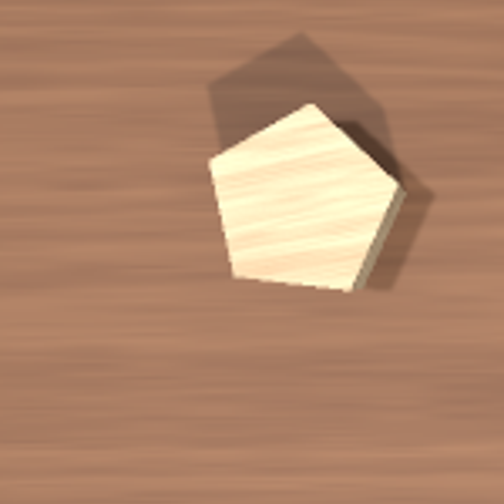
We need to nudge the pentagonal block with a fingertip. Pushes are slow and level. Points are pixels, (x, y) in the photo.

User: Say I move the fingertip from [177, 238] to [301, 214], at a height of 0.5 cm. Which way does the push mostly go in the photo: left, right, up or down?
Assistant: right

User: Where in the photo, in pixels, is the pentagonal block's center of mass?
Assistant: [310, 207]

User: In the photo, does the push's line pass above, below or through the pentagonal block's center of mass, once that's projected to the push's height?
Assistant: Through it

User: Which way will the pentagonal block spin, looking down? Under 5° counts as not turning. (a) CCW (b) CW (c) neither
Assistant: c
